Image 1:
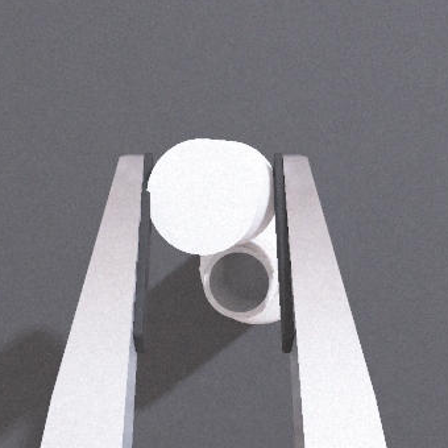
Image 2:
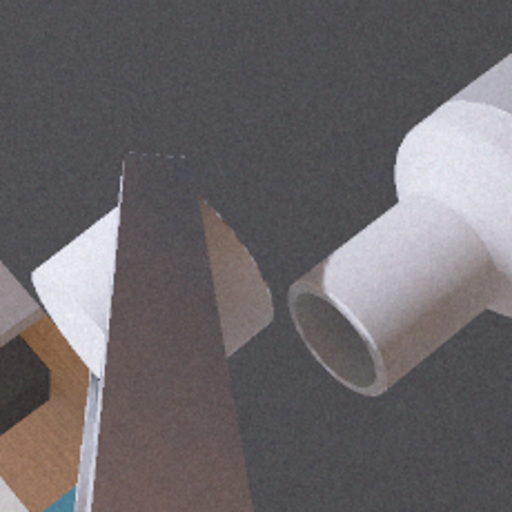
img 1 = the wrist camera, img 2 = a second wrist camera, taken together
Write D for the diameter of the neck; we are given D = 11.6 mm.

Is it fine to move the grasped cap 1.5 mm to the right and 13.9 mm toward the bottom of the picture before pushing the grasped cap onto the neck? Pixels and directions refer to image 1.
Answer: Not yet. Swing the grasped cap's tail end 6 degrees to the right, pivoting on its leading end. Then make that move, and guide it straight on.
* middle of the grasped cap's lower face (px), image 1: (228, 193)
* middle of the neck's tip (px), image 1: (238, 282)
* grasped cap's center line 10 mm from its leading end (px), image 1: (209, 195)
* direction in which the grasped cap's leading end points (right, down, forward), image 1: [0.29, -0.04, 0.96]
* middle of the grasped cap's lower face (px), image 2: (213, 249)
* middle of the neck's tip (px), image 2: (334, 340)
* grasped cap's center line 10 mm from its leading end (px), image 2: (125, 319)
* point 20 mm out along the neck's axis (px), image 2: (148, 487)
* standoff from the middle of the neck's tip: 0.9 mm
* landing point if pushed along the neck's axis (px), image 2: (221, 243)
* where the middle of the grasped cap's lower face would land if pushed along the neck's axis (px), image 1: (229, 193)
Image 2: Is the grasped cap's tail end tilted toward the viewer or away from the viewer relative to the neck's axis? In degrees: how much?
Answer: away, 5 degrees
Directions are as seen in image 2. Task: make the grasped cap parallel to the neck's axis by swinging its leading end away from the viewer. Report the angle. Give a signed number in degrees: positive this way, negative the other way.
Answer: 5
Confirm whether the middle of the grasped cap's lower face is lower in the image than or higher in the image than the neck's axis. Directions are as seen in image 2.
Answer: higher
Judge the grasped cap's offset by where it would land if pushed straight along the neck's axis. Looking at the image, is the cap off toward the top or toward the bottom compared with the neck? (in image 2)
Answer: It's off toward the top of the image.
